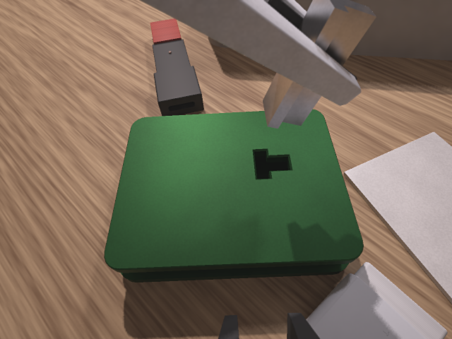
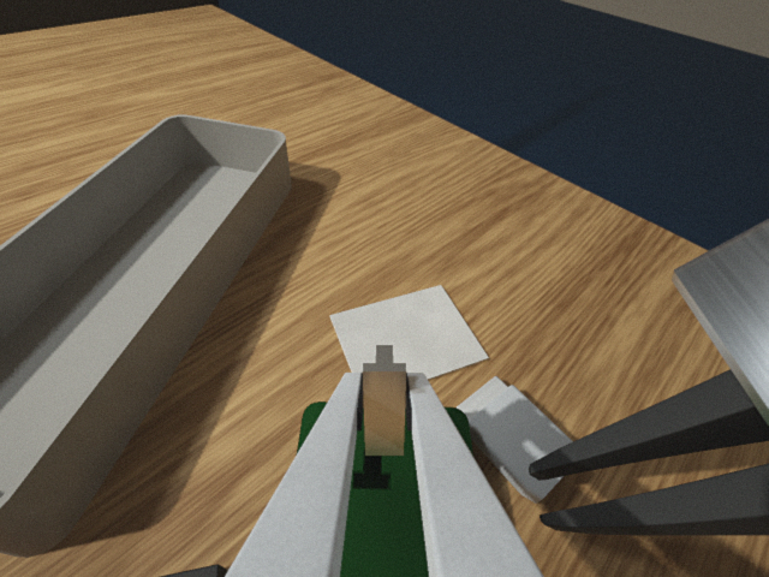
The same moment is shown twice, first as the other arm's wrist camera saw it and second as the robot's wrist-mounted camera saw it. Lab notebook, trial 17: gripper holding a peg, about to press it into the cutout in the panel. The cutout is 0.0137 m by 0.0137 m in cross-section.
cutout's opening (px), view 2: (373, 468)
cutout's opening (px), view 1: (272, 163)
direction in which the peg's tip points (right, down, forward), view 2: [0.00, 0.87, 0.48]
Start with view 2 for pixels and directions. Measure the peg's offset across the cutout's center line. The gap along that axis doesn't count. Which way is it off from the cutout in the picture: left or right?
Right
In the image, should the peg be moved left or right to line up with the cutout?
Left
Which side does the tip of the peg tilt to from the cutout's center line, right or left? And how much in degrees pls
6.6 degrees right
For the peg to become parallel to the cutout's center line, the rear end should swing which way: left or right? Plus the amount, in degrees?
6.6 degrees right
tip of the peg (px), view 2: (384, 440)
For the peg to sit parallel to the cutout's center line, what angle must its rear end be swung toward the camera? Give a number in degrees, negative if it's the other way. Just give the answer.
+18.8
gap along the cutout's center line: 29 mm
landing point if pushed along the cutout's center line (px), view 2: (379, 468)
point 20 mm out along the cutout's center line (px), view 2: (376, 449)
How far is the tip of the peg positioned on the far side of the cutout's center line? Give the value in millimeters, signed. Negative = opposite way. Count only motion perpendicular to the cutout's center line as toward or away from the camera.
0
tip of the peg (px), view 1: (282, 116)
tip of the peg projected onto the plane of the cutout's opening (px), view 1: (273, 167)
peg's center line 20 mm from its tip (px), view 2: (384, 395)
